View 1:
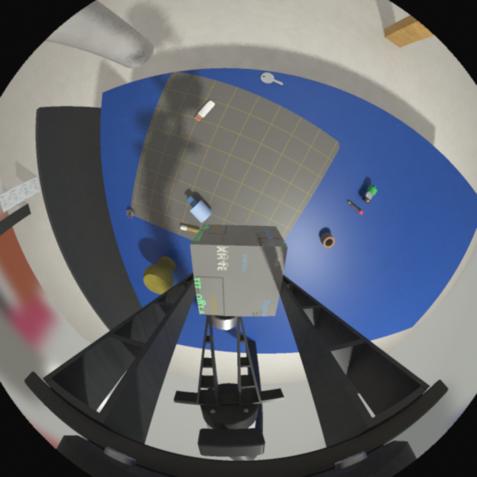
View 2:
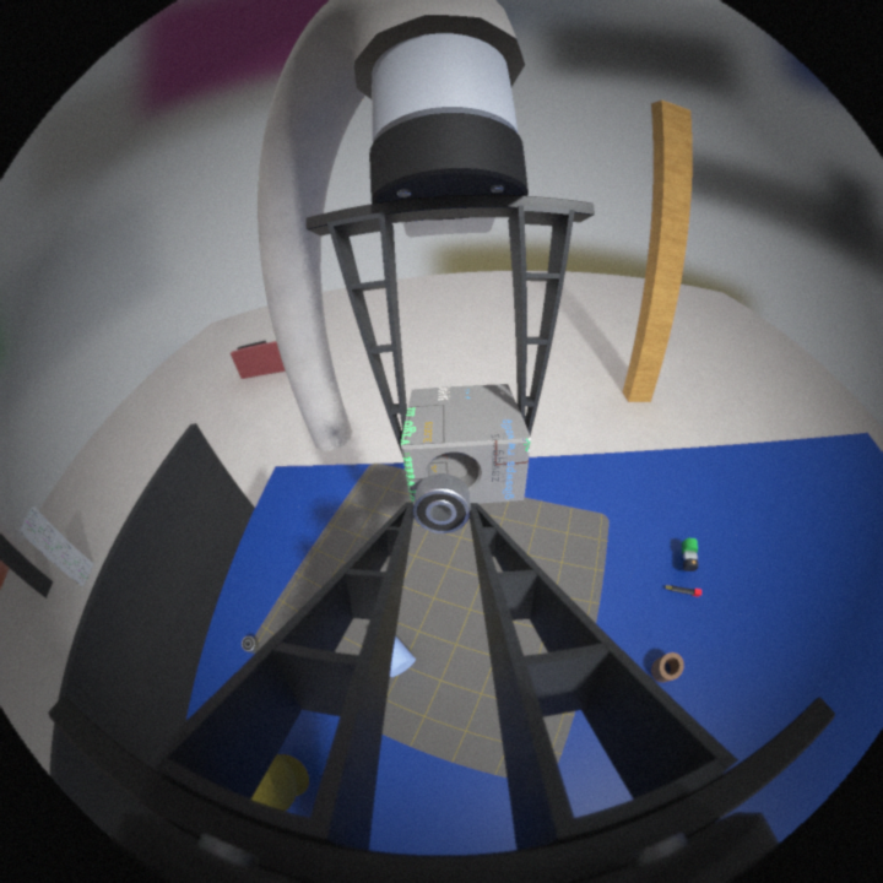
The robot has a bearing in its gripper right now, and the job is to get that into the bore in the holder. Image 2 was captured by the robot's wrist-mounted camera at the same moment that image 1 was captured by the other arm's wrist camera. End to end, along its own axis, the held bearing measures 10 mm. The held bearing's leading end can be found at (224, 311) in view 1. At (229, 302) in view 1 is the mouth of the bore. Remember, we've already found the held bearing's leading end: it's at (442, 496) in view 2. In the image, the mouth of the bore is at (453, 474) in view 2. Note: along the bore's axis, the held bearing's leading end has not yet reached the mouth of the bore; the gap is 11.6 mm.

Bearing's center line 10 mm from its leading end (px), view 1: (224, 320)
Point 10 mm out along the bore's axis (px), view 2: (454, 491)
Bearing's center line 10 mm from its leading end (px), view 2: (441, 512)
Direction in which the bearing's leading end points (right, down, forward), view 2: [0.05, -0.46, 0.89]
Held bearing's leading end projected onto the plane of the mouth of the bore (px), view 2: (442, 476)
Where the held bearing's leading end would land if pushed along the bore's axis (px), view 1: (223, 301)
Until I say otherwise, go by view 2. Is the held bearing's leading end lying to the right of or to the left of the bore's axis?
Left
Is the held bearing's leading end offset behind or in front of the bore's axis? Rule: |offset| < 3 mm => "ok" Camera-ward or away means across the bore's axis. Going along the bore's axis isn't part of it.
ok
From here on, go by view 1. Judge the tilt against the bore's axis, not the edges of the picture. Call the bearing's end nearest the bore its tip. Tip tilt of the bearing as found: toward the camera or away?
As found, the tip is tilted 6.8° away from the camera.
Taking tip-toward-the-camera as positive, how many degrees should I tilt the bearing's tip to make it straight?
6.8 degrees
